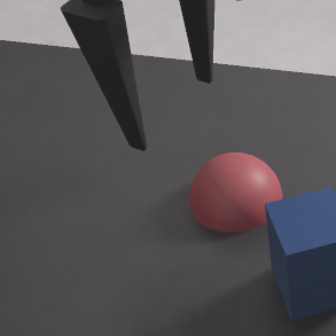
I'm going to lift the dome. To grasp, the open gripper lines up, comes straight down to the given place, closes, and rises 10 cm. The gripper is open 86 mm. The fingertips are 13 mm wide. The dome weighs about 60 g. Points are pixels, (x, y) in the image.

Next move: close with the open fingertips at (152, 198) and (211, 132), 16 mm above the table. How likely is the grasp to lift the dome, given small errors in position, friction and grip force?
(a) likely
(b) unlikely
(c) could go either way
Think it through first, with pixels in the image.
Way in: clear.
Between the pads: nothing. They close 9 mm to the side of it.
Answer: b
